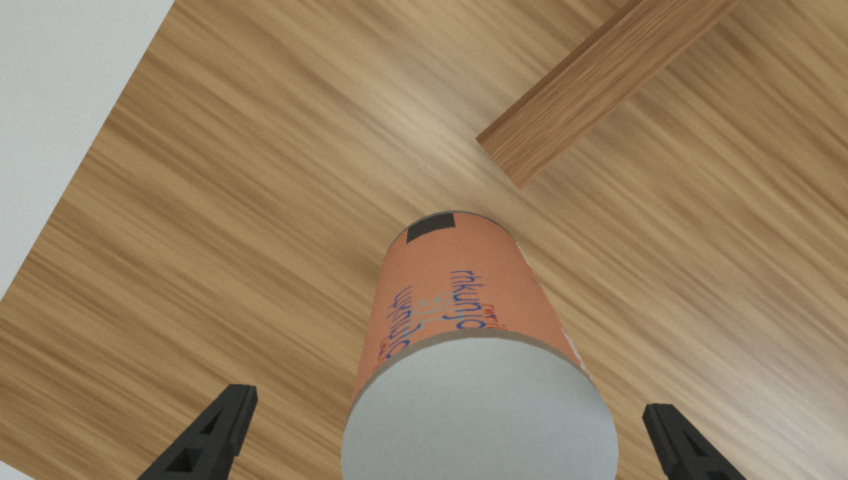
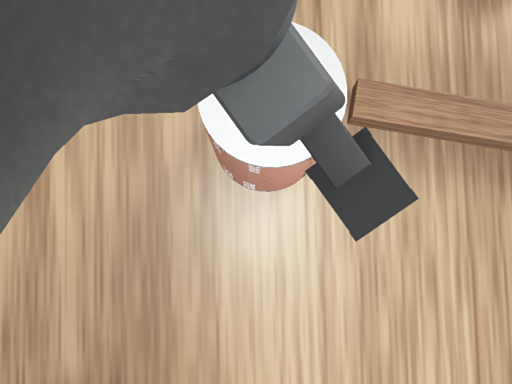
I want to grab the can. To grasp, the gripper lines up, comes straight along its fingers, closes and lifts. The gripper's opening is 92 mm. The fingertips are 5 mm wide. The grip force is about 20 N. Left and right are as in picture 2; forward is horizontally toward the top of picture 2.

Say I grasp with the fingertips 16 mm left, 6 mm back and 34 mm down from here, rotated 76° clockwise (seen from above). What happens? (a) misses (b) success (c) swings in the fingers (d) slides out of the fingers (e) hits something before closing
b
